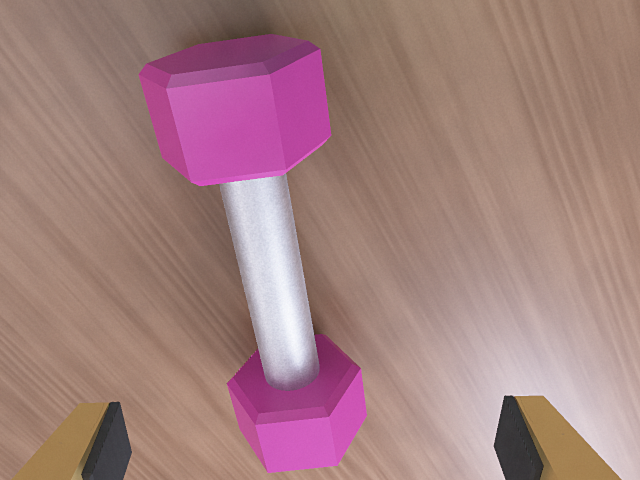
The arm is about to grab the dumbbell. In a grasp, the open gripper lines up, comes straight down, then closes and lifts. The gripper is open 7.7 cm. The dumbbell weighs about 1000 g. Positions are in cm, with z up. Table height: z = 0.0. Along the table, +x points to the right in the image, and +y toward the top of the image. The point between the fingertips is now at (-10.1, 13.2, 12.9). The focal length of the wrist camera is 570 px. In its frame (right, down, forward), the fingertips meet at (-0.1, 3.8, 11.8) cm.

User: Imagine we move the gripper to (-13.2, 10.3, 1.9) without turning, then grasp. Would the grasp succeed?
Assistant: Yes

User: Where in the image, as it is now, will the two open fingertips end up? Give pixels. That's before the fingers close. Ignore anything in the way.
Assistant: (137, 265) and (330, 263)

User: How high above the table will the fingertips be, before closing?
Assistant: 1.9 cm
